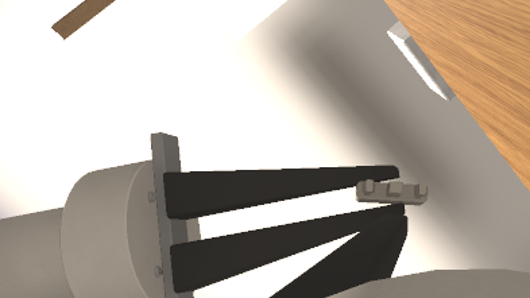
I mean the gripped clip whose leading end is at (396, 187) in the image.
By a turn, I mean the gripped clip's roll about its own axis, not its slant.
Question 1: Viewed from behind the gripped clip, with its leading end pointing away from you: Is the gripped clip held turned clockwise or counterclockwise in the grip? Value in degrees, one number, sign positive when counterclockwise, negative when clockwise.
+13
